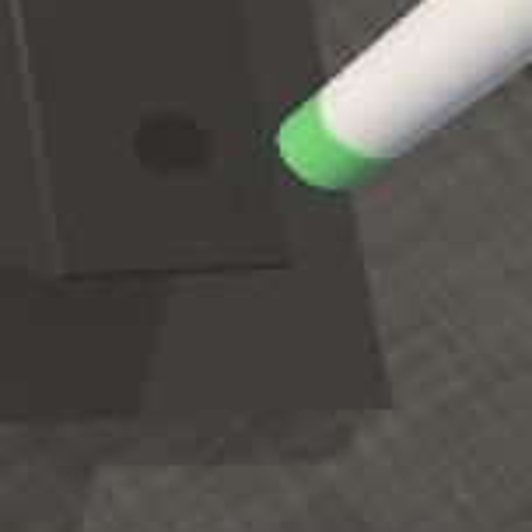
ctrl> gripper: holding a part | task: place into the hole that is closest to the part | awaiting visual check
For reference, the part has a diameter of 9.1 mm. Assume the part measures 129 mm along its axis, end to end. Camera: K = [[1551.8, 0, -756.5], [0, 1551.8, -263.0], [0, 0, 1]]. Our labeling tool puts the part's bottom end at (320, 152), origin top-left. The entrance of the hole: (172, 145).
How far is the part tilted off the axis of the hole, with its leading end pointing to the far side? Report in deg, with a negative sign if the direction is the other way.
5
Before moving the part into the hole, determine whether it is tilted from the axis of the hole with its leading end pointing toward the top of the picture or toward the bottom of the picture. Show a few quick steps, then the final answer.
Leading end at (320, 152)
30 mm back along its center line: (444, 54)
If it were straight, that would be at (493, 170)
The difference has a component of 111.8 px toward the top of the picture
At about 10.56 px/mm, that's 111.8 / 10.56 = 10.6 mm
Its back end leans asin(10.6 / 30) = 21° that way, so its leading end points toward the bottom of the picture
Answer: down
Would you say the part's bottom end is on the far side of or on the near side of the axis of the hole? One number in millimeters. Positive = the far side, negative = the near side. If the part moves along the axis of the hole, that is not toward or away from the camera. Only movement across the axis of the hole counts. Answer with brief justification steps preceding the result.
Leading end at (320, 152), hole at (172, 145)
Gap along the axis ≈ 50.1 mm
Pushed straight in, it lands at (131, 133)
Its miss has a component of 41.6 px to the near side
Scale that way ≈ 7.41 px/mm
Offset = 41.6 / 7.41 = 5.6 mm
Answer: -5.6
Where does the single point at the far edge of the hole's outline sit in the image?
(210, 149)
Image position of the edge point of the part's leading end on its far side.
(355, 155)
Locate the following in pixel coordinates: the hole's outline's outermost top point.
(172, 109)
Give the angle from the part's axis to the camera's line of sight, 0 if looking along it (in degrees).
30°
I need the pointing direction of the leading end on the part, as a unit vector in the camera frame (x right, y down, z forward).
[0.17, 0.54, 0.82]
